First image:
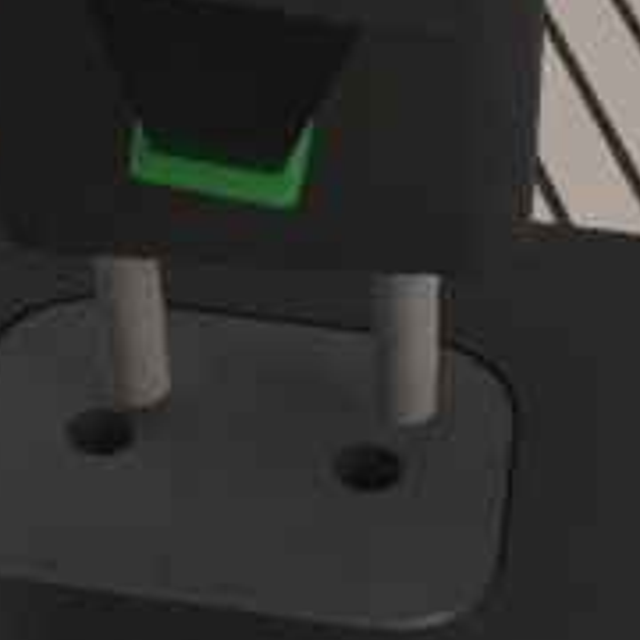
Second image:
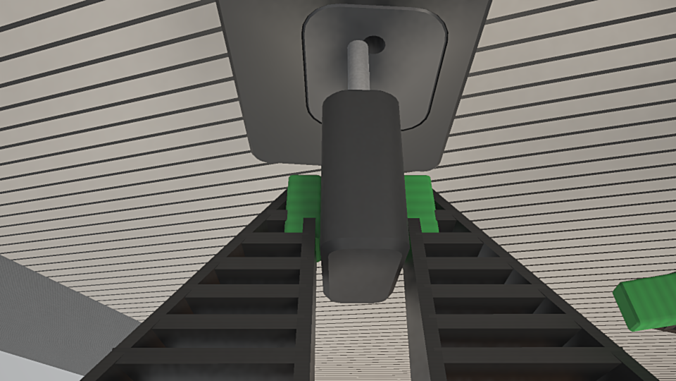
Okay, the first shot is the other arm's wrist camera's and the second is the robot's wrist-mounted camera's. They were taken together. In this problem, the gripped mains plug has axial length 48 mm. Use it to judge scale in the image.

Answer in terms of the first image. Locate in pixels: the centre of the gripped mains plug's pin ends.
(270, 399)

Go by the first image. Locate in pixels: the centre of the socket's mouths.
(233, 449)

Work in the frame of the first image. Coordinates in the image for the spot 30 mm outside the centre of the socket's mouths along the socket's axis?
(254, 84)

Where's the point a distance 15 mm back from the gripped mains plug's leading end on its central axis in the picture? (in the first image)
(262, 234)

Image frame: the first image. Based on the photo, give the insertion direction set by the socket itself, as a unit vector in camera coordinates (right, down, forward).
[-0.02, 0.74, 0.67]

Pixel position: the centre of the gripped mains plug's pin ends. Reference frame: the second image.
(355, 75)

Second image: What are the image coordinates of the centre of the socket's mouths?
(370, 76)

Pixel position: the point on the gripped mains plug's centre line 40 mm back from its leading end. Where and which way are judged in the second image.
(360, 239)

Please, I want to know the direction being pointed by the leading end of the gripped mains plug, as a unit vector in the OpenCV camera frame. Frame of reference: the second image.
[0.00, -0.88, 0.47]

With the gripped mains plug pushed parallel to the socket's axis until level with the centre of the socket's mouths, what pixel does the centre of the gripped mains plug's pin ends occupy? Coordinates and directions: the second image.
(356, 69)

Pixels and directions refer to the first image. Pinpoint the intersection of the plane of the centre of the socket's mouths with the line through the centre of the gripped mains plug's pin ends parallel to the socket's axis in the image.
(268, 421)

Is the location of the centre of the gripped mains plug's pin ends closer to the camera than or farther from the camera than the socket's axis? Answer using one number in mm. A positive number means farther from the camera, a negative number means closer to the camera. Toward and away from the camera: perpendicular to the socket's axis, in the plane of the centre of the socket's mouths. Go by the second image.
-2.1

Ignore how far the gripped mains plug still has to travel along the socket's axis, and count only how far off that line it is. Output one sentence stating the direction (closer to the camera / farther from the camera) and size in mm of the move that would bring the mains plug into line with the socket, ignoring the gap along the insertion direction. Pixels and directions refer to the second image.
Move it 2.1 mm farther from the camera.

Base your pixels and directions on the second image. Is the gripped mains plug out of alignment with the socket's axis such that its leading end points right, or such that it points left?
left

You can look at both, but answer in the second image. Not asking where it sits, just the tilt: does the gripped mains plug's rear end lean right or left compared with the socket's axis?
right

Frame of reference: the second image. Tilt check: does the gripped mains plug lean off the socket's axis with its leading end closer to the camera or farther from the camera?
closer

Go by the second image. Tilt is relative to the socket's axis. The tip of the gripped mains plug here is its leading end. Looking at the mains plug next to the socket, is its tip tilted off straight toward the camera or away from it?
Its tip is tilted off toward the camera.

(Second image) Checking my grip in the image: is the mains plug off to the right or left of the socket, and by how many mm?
Left, 3.4 mm

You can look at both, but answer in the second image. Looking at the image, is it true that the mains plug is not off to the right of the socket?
Yes

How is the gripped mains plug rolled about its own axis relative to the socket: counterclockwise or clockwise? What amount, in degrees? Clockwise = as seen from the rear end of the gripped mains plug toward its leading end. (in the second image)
0 deg

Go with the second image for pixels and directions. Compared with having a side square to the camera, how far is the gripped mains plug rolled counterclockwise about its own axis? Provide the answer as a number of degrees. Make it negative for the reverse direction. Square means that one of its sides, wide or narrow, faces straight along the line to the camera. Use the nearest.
-3

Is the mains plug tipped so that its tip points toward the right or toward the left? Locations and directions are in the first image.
Its tip points toward the right.

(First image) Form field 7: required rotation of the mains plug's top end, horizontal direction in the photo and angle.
Right, 5°

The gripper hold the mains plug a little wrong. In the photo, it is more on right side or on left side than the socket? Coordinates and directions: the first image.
Right side
